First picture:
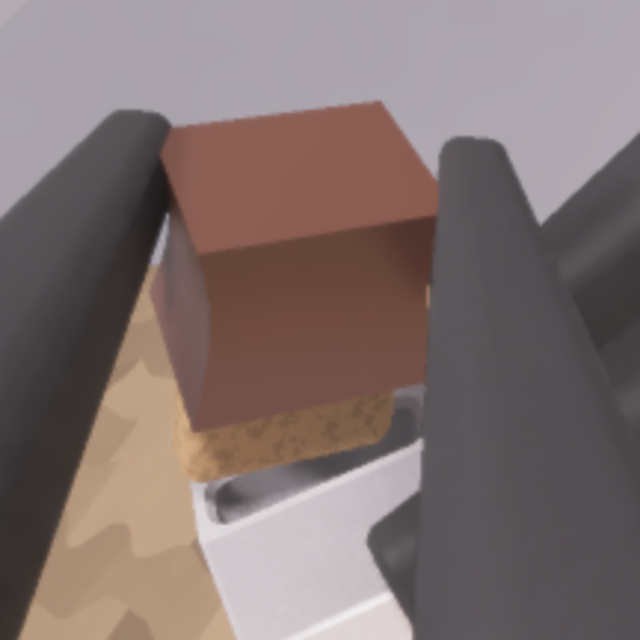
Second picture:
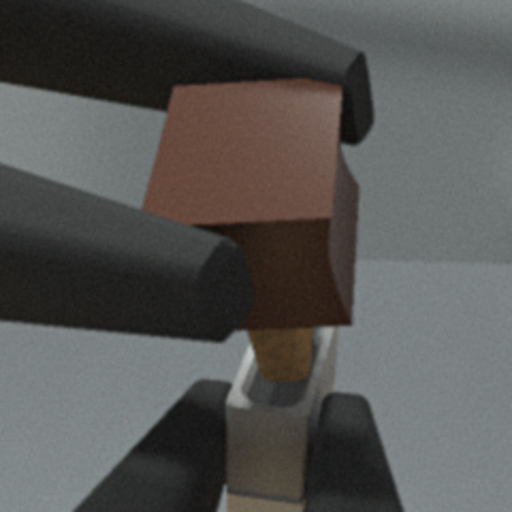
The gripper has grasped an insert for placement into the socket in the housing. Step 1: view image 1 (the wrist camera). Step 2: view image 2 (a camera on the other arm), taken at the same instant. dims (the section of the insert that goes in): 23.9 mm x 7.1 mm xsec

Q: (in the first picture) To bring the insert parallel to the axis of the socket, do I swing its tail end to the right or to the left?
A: left

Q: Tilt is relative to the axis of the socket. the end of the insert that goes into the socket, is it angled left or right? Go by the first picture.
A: left
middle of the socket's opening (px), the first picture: [316, 457]
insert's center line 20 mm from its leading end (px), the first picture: [292, 289]

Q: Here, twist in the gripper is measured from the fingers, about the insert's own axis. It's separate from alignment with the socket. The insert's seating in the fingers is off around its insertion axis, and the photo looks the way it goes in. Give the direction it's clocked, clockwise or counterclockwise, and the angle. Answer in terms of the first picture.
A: counterclockwise, 23.2°

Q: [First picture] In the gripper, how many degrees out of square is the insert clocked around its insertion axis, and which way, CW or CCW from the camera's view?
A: 23.2° CCW
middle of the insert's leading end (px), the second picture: [291, 318]
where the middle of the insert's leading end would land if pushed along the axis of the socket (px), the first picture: [293, 468]
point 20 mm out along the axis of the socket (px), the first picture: [265, 308]

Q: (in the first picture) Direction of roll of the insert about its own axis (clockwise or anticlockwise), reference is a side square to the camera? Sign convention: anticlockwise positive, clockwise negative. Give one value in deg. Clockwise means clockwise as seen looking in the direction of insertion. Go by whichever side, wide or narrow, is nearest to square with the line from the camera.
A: 18.0

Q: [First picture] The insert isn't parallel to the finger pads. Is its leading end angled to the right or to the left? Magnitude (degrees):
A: 0.0°
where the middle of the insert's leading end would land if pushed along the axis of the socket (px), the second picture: [290, 338]
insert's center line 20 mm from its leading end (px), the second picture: [267, 227]

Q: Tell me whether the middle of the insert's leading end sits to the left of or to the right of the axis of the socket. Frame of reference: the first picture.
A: left

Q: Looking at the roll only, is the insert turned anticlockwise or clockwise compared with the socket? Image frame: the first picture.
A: anticlockwise

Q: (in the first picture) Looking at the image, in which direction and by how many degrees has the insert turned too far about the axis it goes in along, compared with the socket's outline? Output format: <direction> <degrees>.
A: counterclockwise 5.8
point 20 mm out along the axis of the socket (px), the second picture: [292, 234]
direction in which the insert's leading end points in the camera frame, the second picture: [0.08, 0.69, 0.71]
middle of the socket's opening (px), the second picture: [287, 349]
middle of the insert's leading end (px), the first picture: [283, 440]
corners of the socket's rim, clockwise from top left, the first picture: [209, 480], [408, 396], [424, 433], [217, 523]

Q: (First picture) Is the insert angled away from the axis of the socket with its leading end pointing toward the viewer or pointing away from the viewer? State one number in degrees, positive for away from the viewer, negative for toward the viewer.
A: 9.0

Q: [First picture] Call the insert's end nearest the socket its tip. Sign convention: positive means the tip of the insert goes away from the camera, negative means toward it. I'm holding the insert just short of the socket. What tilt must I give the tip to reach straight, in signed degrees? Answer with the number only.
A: -9.0
